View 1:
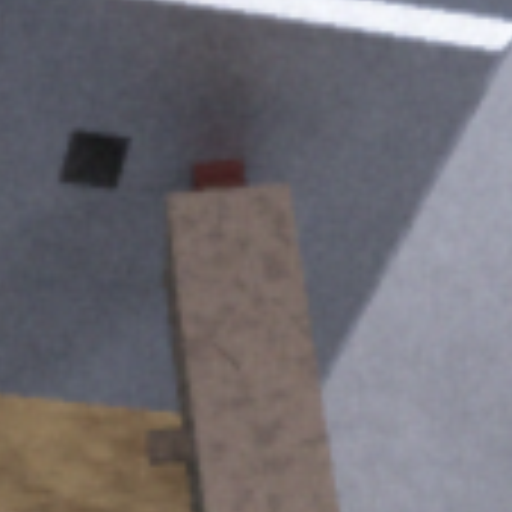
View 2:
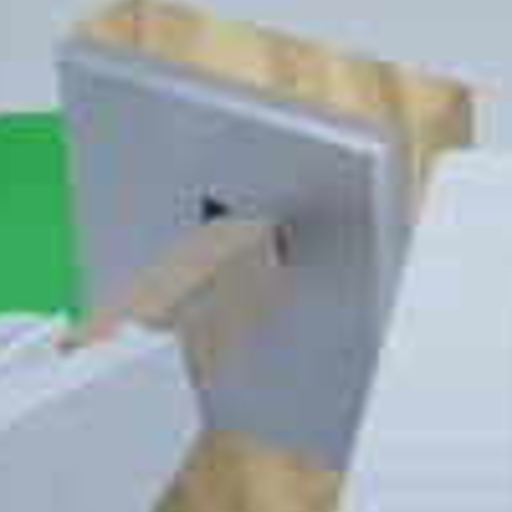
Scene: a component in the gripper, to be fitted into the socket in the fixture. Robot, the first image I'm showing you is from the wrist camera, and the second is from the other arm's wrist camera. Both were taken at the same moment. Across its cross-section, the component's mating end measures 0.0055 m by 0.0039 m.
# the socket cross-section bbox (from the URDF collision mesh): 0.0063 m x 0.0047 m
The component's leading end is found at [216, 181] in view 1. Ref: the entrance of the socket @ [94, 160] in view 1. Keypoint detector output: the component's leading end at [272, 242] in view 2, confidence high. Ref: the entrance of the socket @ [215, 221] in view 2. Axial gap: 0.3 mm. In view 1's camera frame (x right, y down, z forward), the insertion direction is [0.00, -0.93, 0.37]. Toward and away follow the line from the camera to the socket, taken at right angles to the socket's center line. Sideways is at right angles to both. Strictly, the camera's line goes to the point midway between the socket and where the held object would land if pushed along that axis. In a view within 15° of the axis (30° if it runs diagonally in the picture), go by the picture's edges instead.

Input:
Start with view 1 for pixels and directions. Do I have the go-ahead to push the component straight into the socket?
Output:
Not yet. Tilt the component's back end 5 degrees left, pivoting on its tip. Roll it 12 degrees clockwise, as seen from its back end. Shift the component 1.0 cm left and 0.2 cm closer to the camera. Then slide it straight in.
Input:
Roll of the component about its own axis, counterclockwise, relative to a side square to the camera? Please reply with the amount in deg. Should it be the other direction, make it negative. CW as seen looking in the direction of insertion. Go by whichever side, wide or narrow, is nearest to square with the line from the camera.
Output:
-7
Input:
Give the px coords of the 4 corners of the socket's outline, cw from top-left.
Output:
[71, 129], [131, 137], [116, 189], [58, 182]
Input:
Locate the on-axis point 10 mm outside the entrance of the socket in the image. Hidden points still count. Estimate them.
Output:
[93, 268]
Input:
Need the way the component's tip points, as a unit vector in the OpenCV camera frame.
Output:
[-0.10, -0.93, 0.35]
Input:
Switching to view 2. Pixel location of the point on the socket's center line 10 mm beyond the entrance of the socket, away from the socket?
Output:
[168, 251]
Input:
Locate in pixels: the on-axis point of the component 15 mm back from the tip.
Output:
[210, 293]
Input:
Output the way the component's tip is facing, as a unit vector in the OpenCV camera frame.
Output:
[0.40, -0.46, 0.79]
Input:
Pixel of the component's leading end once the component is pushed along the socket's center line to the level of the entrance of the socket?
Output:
[273, 241]
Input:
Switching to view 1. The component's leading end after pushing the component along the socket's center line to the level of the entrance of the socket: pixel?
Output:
[216, 178]
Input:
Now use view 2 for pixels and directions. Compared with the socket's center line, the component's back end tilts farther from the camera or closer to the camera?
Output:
closer
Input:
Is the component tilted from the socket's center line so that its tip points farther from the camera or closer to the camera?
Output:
farther
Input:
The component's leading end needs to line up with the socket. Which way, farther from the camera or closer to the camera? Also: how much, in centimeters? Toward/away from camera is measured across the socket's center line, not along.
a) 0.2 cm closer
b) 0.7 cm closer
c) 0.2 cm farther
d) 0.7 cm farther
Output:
d
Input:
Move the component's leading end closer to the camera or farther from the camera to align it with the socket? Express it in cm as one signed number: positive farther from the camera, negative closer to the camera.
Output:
0.7
